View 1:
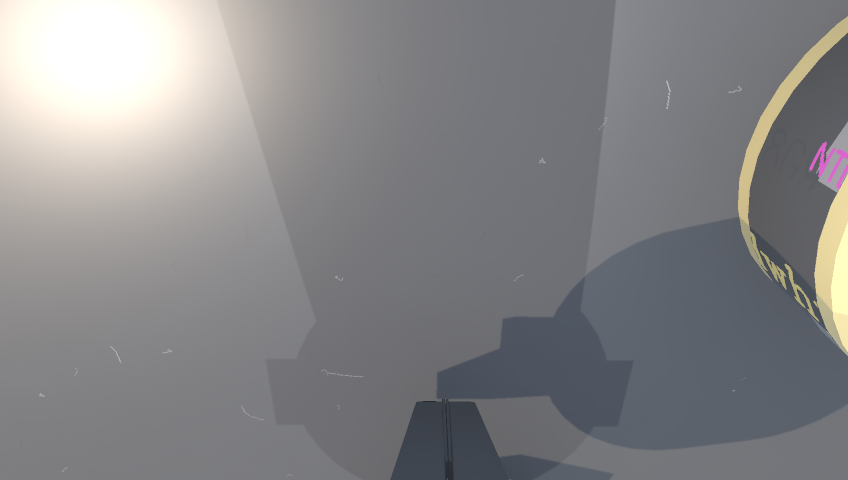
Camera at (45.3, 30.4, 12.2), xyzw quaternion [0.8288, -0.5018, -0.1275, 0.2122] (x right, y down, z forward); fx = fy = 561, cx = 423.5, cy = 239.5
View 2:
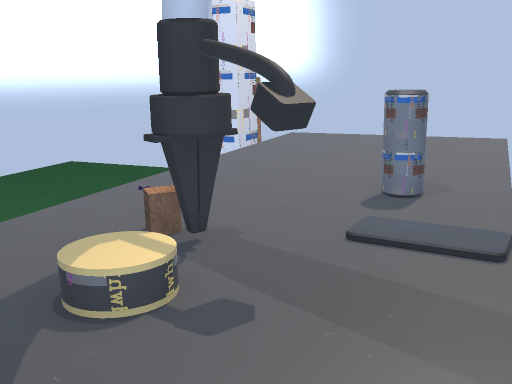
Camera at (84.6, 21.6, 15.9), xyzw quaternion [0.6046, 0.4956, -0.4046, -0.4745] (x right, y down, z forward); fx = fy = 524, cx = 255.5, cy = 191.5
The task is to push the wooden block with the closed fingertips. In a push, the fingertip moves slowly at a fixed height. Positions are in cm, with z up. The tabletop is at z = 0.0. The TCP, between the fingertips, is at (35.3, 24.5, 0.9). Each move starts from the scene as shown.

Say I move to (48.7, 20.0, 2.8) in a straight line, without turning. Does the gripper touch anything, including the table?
Yes.

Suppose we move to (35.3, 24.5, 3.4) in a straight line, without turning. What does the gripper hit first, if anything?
Nothing

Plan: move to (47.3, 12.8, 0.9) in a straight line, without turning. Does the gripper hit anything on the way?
Yes
